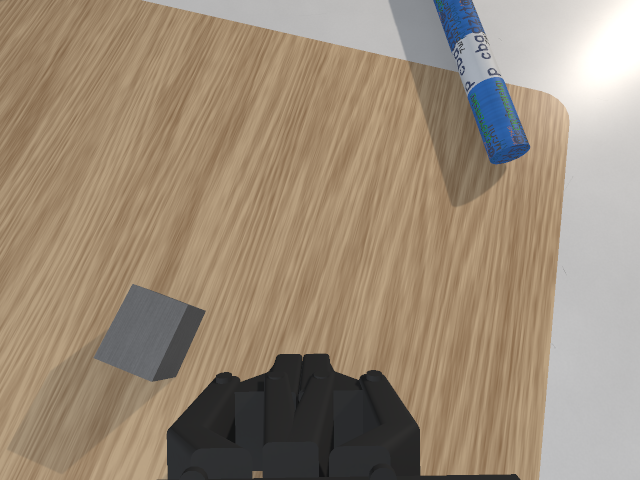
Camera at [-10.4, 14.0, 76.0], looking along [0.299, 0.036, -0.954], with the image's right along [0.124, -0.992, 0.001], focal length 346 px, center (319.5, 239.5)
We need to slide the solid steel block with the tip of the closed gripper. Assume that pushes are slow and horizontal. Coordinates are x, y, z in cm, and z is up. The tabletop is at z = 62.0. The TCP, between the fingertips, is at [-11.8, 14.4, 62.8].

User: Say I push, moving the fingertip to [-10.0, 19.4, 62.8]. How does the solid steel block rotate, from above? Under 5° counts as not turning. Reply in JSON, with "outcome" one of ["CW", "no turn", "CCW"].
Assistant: {"outcome": "CCW"}

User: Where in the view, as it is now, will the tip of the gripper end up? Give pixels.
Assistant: [177, 320]

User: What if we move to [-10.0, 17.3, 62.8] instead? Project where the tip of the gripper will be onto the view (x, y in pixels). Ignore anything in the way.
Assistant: [231, 327]

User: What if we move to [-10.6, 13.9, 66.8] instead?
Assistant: [321, 361]

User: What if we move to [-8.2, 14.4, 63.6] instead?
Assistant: [315, 285]
